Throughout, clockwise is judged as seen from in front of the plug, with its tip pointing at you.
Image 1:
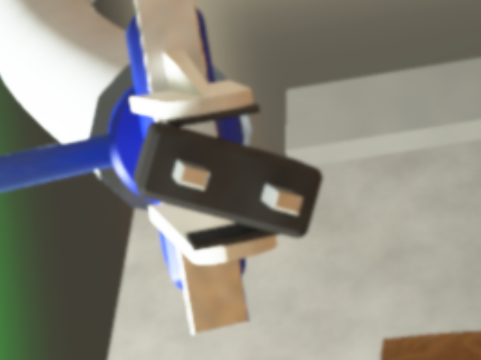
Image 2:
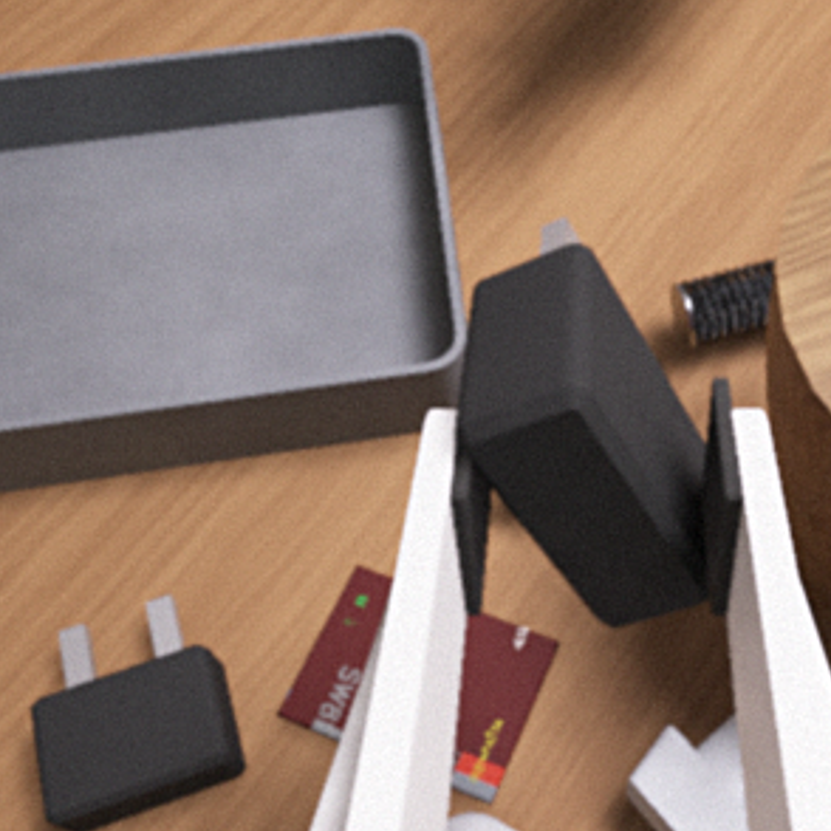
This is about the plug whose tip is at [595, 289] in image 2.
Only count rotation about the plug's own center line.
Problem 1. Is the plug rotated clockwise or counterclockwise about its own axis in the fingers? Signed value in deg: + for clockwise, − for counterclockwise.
26
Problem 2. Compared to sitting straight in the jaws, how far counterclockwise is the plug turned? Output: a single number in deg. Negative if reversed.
-26
